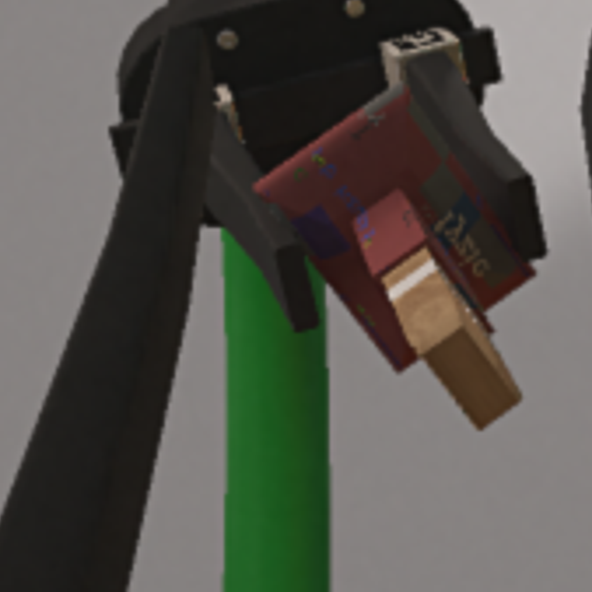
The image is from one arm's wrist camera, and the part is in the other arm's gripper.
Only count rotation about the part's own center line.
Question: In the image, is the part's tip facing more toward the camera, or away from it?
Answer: toward

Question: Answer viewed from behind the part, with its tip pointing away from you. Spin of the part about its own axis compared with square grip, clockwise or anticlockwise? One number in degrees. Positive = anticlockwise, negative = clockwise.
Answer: -22

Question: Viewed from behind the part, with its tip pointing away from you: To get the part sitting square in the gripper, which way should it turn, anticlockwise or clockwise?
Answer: anticlockwise
